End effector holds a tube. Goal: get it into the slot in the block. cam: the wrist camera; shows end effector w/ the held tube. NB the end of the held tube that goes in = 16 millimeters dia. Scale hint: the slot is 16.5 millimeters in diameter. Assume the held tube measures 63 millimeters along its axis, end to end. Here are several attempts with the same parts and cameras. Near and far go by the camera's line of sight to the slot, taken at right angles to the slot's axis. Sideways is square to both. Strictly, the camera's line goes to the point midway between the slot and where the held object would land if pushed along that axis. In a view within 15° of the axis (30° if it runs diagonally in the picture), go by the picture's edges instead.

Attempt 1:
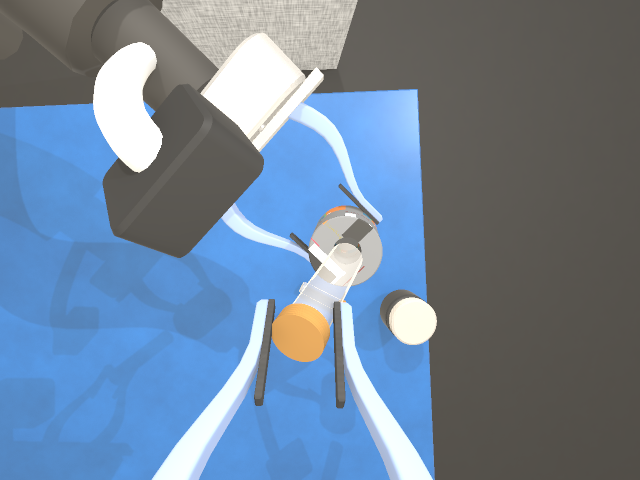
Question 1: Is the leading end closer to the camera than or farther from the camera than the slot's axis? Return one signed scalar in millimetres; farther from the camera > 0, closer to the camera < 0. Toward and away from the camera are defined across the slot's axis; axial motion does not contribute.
-5.9

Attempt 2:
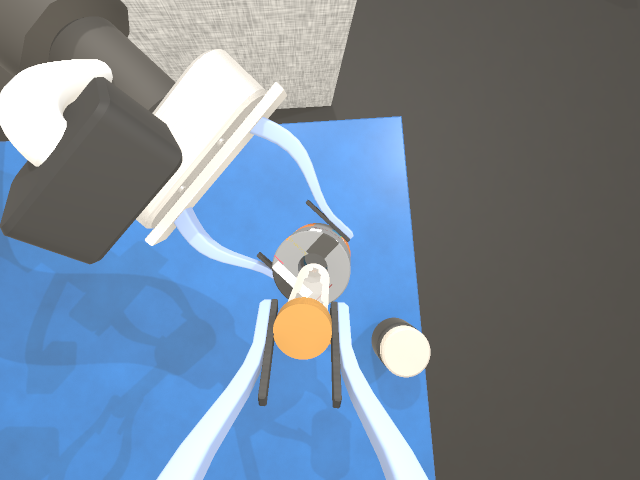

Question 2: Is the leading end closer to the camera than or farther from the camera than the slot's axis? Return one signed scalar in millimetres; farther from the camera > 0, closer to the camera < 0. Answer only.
1.0

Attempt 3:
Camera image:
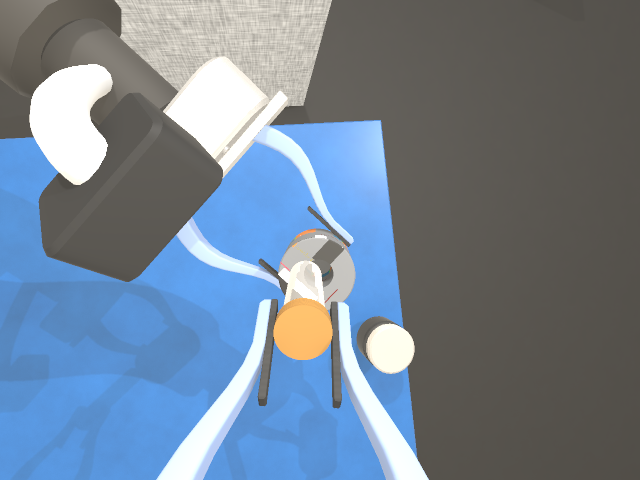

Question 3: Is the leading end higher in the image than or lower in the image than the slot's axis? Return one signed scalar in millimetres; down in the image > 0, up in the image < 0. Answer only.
-3.9

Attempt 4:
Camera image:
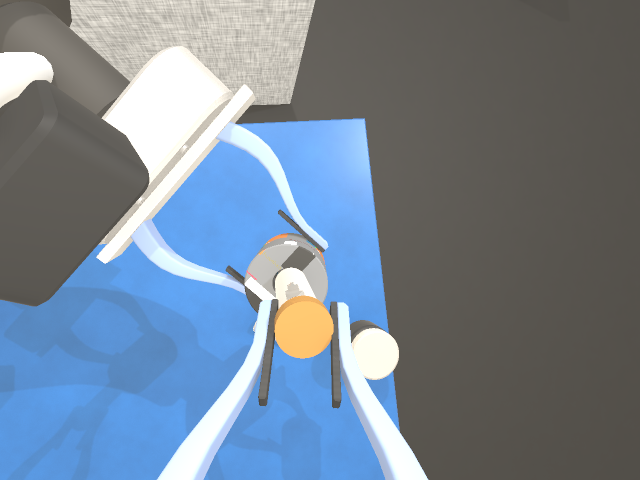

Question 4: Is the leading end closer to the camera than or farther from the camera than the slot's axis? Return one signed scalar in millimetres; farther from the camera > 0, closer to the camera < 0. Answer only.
-1.6

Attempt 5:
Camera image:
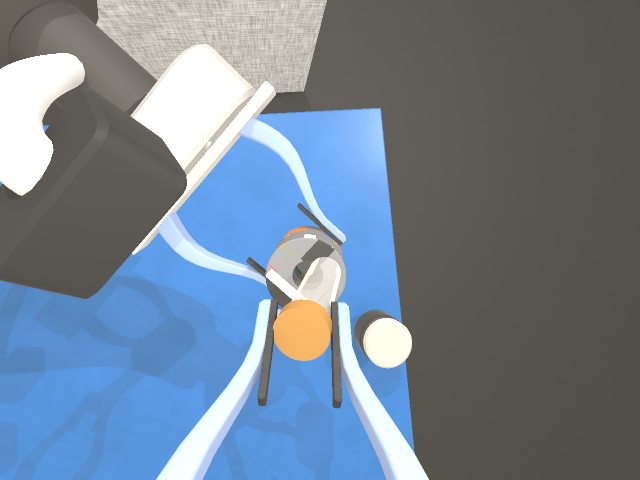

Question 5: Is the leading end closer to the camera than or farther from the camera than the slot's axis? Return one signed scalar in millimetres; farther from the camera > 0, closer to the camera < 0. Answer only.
-5.5

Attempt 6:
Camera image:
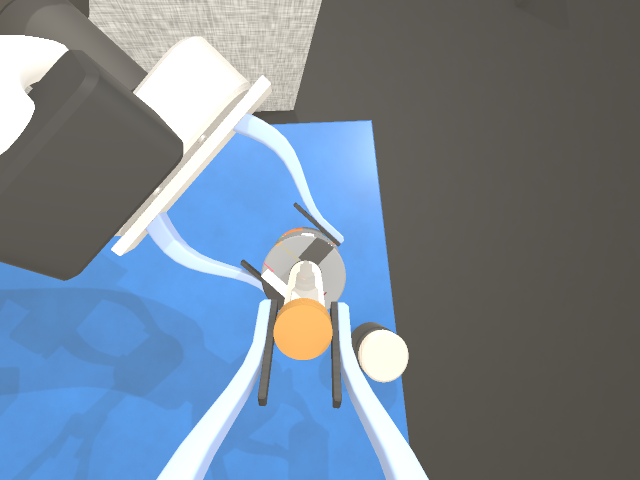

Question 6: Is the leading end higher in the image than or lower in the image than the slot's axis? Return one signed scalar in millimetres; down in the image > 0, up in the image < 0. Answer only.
-0.1

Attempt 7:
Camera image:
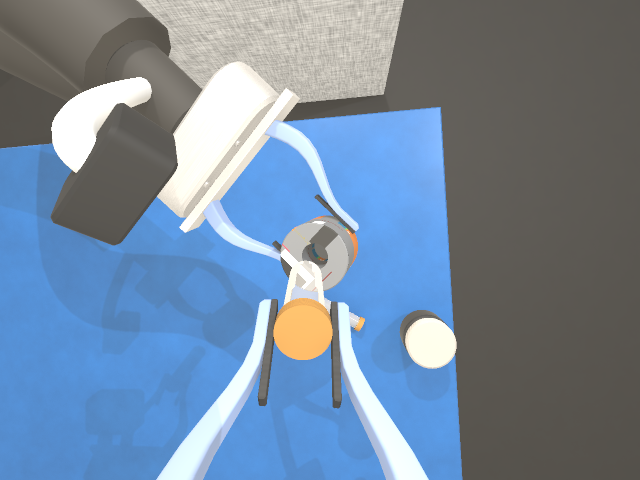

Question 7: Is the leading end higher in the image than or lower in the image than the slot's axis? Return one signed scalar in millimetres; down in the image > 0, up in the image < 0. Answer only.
1.3

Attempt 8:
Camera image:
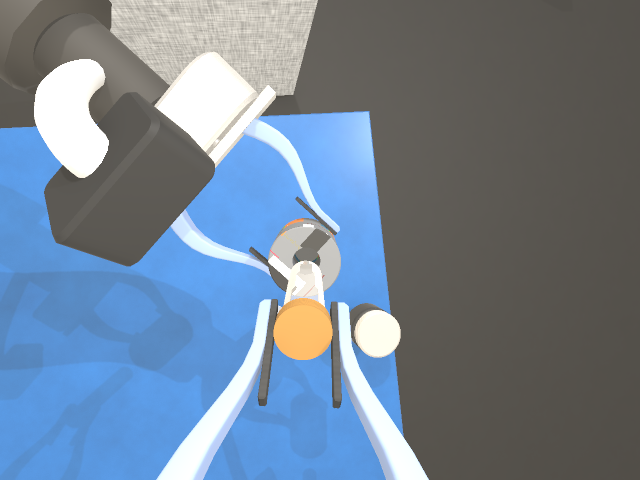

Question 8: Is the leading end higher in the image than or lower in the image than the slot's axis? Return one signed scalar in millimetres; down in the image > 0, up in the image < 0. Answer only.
0.0
